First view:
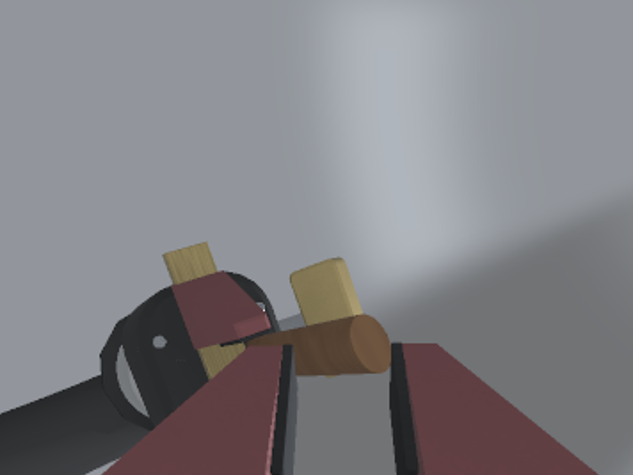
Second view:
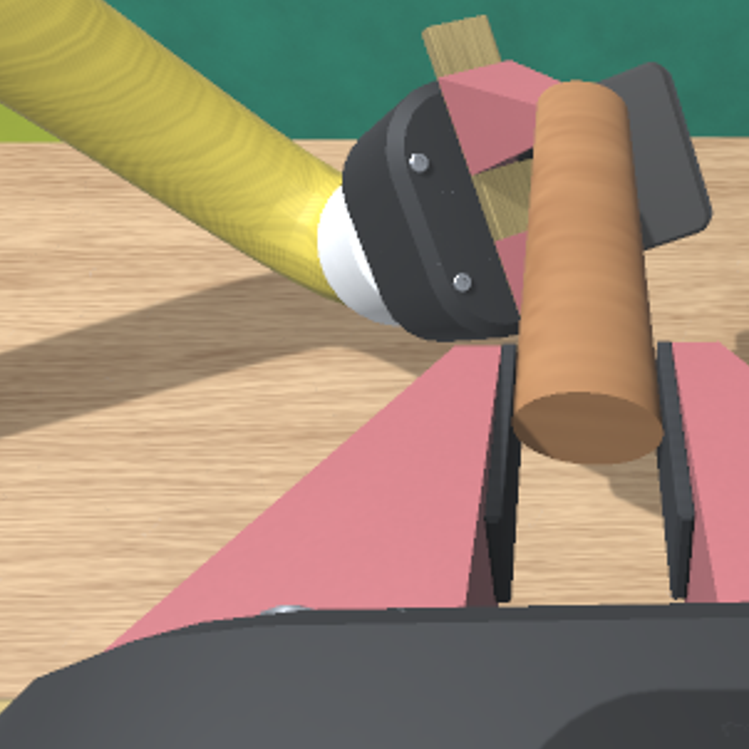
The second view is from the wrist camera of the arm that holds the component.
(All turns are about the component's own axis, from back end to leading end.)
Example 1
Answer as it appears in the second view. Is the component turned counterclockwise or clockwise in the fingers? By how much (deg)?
10° clockwise
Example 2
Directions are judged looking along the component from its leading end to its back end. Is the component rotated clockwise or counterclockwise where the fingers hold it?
counterclockwise
